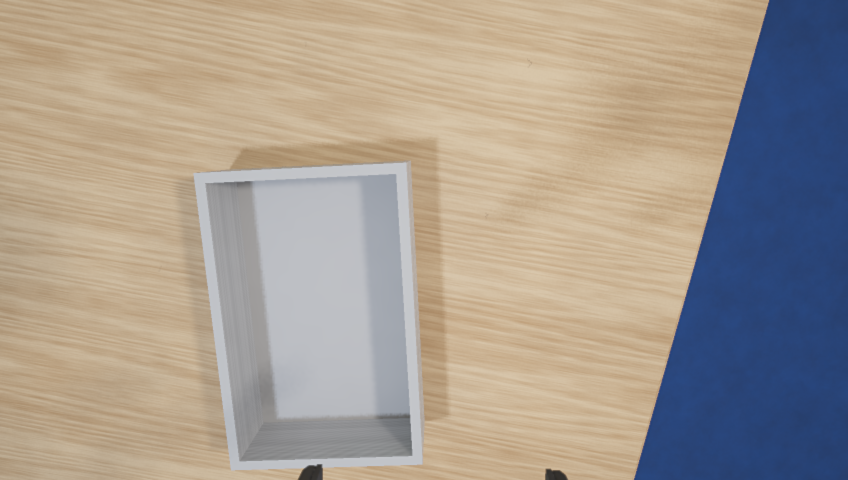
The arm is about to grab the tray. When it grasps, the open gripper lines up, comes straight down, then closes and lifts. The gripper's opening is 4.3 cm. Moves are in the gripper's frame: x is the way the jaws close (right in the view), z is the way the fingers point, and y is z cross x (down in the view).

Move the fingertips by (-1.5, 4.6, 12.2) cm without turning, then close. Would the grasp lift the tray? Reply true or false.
true

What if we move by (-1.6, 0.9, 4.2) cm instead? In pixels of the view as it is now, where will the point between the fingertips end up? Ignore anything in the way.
(376, 409)

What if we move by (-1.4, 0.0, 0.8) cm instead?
(364, 450)
